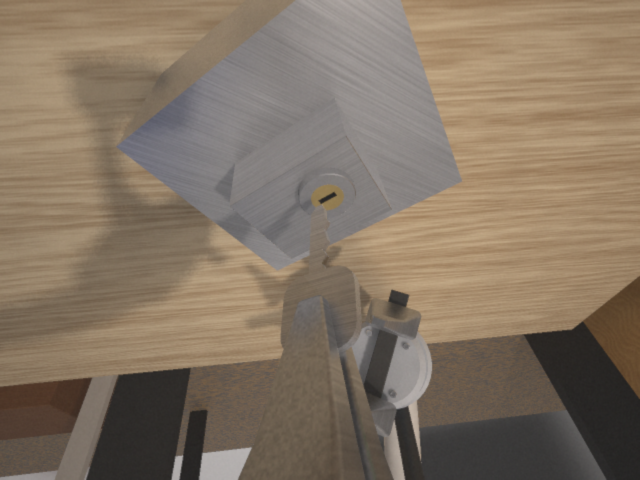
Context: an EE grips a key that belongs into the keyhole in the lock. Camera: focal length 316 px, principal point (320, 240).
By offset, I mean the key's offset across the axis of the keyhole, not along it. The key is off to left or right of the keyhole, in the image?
Left

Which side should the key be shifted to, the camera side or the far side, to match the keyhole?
The far side, 3.1 mm.

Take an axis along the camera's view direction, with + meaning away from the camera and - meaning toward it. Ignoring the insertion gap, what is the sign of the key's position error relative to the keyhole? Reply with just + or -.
-

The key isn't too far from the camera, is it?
No, it isn't.

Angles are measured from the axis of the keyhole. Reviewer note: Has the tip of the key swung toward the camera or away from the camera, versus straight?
The tip has swung 5.3° toward the camera.

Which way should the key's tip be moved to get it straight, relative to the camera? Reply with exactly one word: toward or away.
away

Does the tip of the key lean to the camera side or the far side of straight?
It leans to the camera side, by 5.3°.

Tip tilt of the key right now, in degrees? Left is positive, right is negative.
-7.3°

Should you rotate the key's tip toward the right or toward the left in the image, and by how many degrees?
Toward the left, 7.3°

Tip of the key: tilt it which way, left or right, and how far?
7.3° to the left
